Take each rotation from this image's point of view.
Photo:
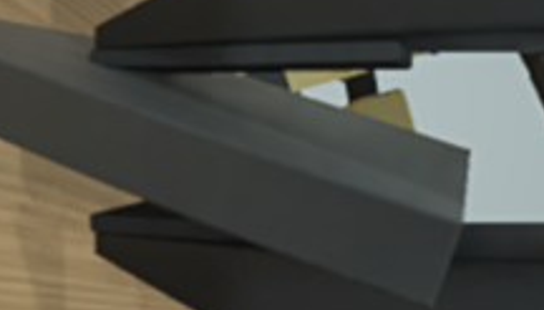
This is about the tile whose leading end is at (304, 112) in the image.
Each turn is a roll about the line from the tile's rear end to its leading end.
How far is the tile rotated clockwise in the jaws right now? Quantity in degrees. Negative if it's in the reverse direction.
18
